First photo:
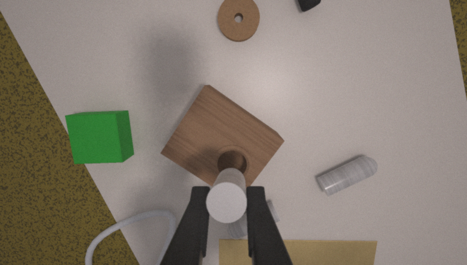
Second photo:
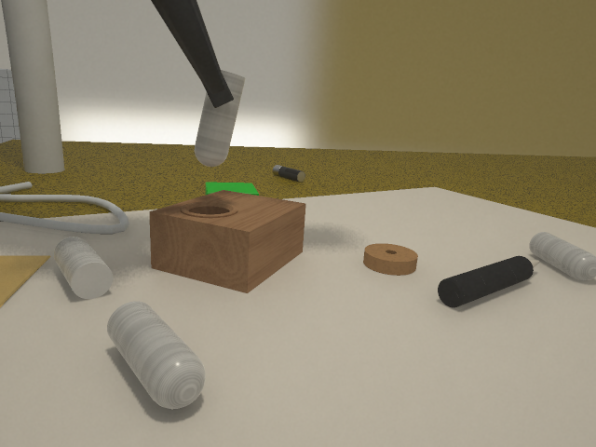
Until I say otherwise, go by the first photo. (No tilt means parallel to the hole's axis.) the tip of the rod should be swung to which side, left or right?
left
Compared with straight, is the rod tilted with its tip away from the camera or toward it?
It's tilted with its tip away from the camera.
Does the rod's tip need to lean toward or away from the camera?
It needs to lean toward the camera.
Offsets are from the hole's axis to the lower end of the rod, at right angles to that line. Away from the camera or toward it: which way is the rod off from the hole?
away
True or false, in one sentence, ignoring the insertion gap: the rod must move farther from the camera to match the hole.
False, it must not move farther from the camera.
